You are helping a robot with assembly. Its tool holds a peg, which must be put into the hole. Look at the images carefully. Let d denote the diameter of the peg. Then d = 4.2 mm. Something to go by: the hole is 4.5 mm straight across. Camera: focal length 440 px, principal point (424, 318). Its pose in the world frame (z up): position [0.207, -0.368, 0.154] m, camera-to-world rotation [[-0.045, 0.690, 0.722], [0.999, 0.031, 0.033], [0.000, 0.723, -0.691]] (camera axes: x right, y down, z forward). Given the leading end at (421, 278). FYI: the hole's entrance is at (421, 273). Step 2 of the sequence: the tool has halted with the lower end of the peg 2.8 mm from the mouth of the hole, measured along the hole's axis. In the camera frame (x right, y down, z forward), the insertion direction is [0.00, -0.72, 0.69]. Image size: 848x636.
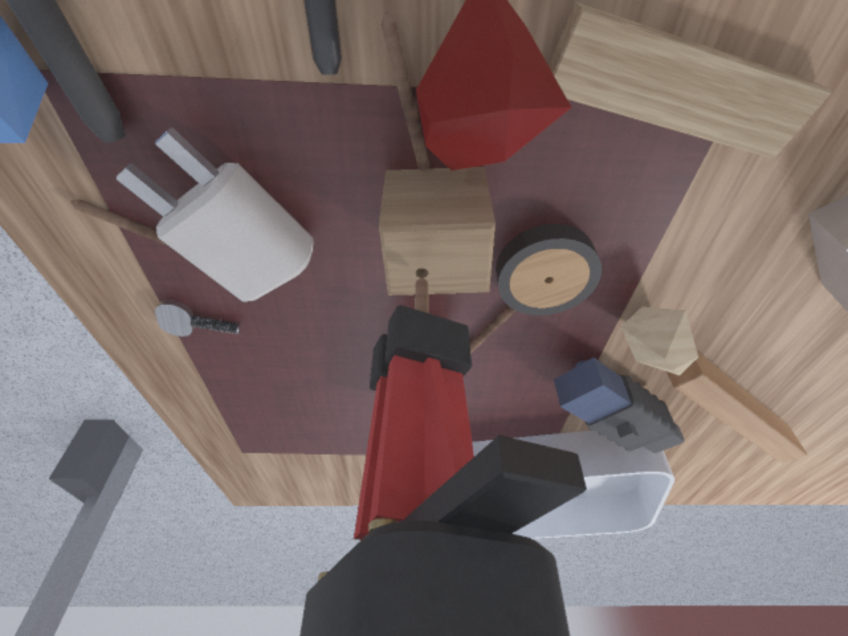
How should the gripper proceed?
It's lined up and straight, so slide it straight in.
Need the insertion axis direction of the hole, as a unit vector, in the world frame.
[0.00, 0.00, -1.00]
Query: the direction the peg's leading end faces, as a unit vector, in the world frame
[0.00, 0.00, -1.00]
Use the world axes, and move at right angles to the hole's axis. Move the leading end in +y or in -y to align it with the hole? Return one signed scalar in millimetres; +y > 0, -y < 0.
0.0
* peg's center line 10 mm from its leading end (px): (421, 299)
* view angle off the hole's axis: 40°
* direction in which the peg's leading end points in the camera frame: [0.00, -0.72, 0.69]
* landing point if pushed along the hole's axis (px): (421, 273)
